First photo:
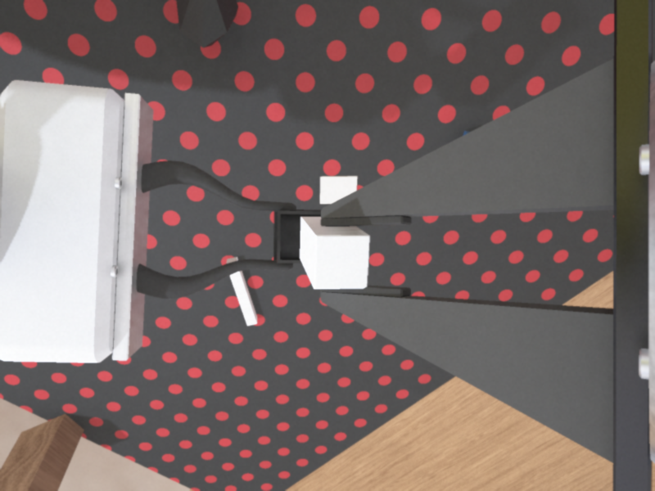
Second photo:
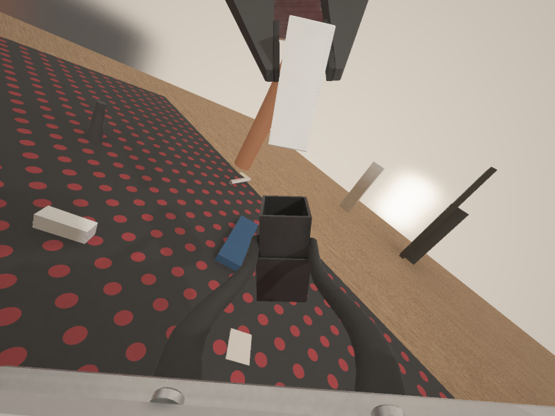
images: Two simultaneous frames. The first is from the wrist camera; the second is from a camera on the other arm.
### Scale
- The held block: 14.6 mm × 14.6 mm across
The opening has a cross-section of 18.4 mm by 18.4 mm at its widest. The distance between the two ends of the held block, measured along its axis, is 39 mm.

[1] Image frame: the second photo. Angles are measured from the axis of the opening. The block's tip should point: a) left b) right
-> b

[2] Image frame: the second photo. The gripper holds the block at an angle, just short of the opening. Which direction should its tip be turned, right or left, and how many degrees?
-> Right, 9 degrees

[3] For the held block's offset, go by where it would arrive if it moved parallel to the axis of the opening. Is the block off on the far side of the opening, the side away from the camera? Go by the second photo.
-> Yes

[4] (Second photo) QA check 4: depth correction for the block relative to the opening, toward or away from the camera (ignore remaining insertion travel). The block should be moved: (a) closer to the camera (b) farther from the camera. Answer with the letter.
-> a

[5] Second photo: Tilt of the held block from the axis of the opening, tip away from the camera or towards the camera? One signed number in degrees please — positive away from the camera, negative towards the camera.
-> -3
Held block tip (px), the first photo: (321,237)
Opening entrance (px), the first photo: (303,237)
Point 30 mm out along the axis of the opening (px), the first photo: (308,238)
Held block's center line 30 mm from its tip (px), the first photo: (336,255)
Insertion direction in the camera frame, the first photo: [-0.11, -0.03, 0.99]
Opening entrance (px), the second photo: (285,205)
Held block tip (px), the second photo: (286,145)
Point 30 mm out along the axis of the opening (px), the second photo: (288,133)
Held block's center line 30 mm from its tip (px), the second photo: (303,59)
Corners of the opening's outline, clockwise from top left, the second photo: (265,196), (304,197), (308,216), (262,214)
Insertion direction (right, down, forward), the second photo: [-0.03, 0.89, 0.45]
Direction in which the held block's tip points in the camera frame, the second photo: [-0.18, 0.90, 0.40]
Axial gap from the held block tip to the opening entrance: 2.5 cm
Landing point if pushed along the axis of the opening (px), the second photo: (284,200)
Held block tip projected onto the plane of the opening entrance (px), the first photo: (315,236)

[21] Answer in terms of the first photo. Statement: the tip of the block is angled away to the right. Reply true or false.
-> false

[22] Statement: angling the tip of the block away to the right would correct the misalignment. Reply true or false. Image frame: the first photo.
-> true
